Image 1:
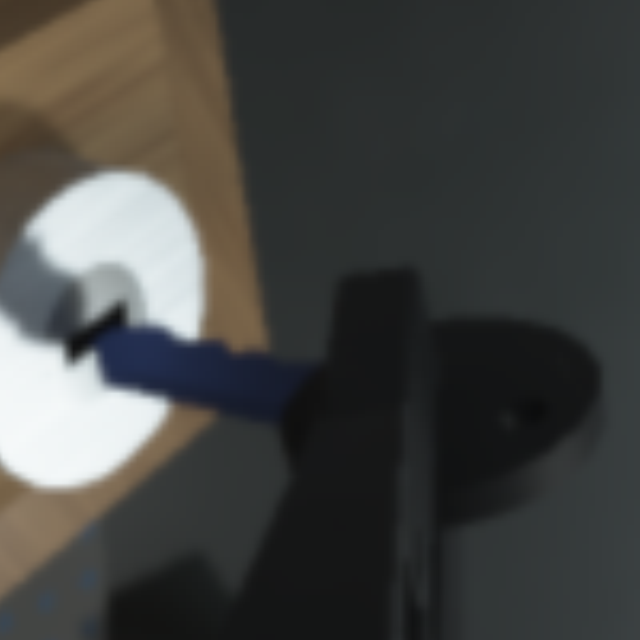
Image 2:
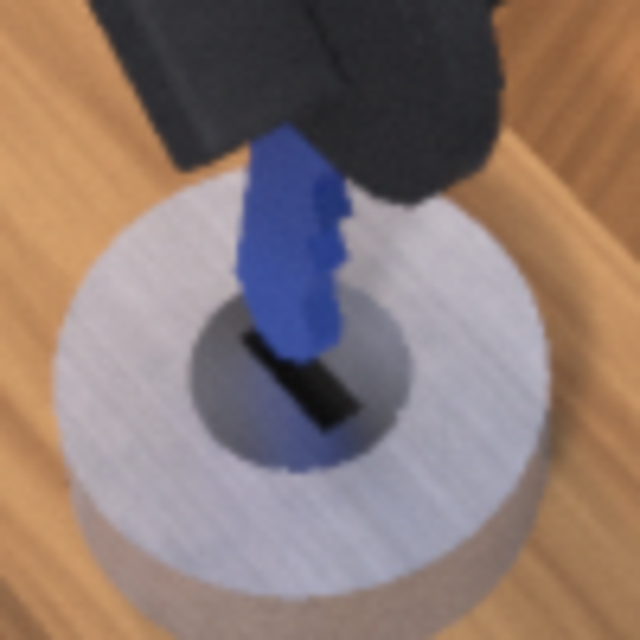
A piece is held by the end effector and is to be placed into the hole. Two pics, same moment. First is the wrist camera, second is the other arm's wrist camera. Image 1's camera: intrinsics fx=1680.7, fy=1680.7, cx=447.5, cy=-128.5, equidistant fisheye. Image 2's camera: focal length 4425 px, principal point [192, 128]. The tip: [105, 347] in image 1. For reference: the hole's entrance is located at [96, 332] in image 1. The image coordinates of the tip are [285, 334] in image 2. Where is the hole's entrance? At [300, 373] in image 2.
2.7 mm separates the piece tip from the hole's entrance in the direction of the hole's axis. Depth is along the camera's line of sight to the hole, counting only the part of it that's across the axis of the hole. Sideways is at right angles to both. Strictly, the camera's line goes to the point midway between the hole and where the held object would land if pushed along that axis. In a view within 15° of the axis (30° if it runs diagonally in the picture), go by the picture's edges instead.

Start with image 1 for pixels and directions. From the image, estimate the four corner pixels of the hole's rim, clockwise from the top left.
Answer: [61, 342], [124, 296], [130, 322], [67, 370]

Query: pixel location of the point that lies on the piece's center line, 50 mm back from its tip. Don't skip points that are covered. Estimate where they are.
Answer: [576, 438]

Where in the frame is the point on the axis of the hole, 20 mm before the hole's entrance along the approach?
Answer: [258, 393]

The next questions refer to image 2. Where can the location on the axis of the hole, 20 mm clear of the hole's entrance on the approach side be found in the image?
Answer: [286, 213]

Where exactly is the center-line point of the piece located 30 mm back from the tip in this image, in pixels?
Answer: [325, 62]

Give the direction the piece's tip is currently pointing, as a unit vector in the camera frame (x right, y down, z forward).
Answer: [-0.06, 0.57, 0.82]

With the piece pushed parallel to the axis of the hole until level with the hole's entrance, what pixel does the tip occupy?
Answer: [286, 355]

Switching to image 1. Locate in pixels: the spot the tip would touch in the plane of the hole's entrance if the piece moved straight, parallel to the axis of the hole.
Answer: [85, 339]

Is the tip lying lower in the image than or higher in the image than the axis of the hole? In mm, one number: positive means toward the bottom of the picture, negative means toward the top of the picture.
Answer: 1

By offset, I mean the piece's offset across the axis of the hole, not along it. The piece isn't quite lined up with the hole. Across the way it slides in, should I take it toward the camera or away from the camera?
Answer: away

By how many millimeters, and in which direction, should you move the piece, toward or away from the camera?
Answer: 1 mm away from the camera

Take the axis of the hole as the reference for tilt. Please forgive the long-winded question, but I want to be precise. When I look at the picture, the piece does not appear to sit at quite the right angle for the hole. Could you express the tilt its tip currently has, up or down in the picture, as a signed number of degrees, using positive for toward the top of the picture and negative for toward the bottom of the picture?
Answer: -7°

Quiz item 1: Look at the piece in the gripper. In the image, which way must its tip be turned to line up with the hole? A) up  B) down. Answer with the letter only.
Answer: A

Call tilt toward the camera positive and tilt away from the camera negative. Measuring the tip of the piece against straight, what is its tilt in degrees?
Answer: -4°

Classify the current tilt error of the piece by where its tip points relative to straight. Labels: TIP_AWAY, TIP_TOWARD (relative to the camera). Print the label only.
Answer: TIP_AWAY
